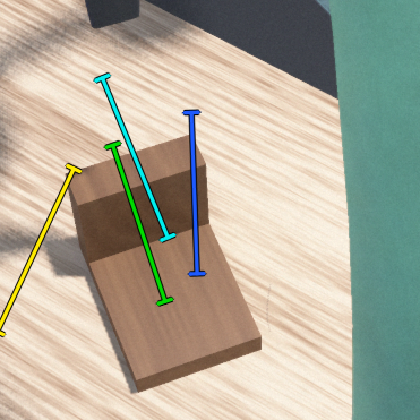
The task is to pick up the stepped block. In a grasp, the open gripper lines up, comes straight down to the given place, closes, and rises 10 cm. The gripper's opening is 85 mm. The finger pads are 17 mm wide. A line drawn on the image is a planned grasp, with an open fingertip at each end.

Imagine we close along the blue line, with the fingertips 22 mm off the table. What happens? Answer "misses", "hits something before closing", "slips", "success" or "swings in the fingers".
success
